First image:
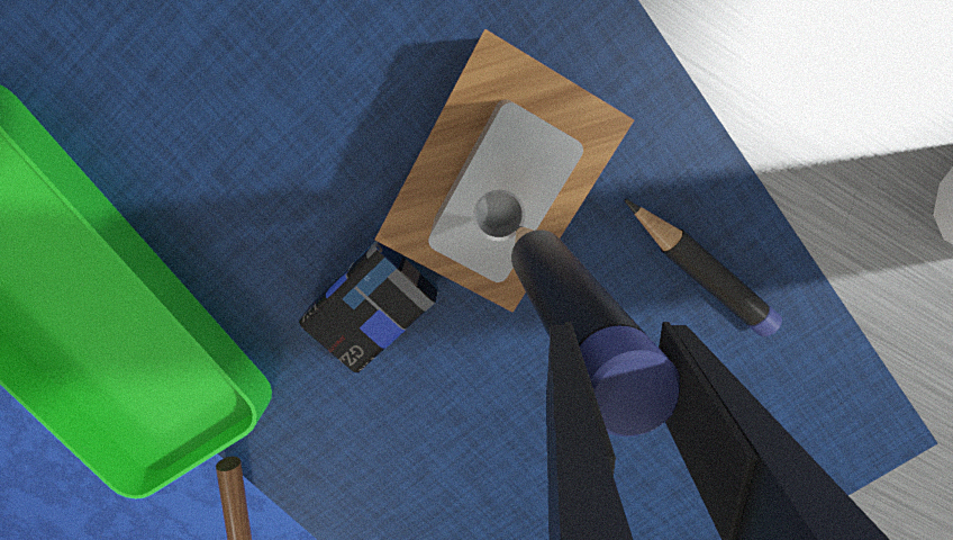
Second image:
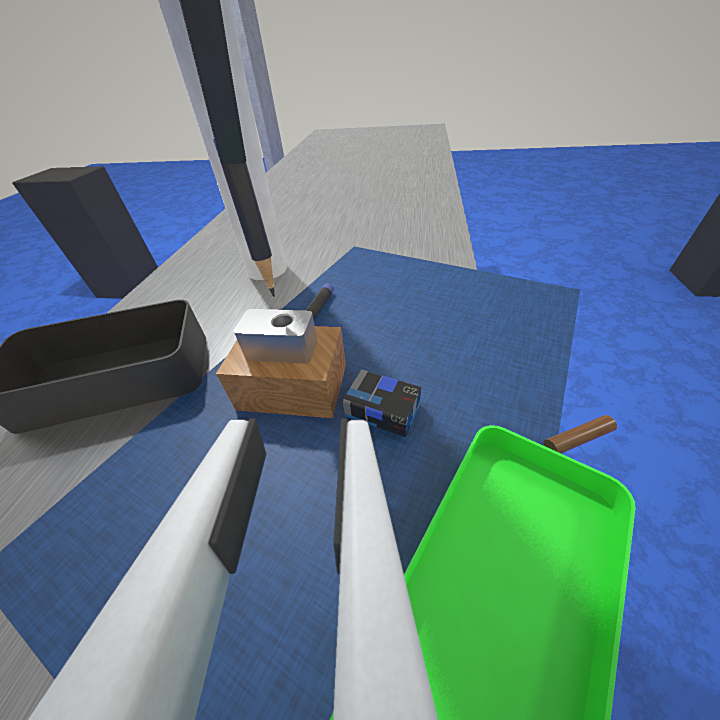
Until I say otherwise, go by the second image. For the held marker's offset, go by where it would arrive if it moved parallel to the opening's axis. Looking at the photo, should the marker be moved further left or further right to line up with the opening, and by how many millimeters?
Further right, 1.2 mm
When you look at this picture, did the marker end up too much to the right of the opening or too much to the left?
left
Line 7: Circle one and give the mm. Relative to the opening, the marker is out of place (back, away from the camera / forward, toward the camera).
Back, away from the camera, 6.3 mm
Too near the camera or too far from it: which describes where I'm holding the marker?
Too far from it.
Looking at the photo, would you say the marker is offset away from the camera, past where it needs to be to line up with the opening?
Yes
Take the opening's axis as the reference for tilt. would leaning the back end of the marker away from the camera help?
no
